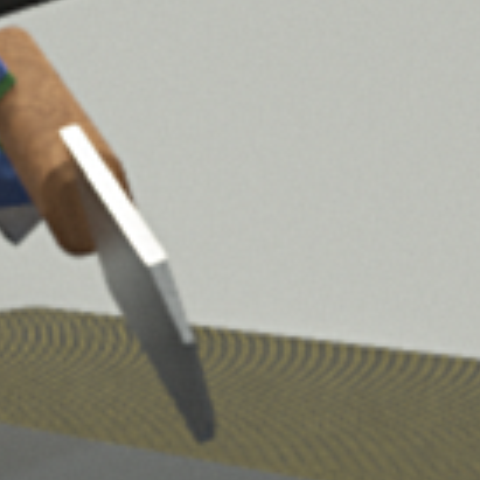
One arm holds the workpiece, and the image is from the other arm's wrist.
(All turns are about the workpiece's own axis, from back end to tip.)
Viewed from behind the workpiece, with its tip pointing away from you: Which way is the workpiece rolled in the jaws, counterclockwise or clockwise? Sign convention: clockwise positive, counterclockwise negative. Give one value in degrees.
-23
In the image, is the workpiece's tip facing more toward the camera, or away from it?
Toward
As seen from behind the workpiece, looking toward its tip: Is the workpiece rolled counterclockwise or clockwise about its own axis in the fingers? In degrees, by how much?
Counterclockwise, 23°
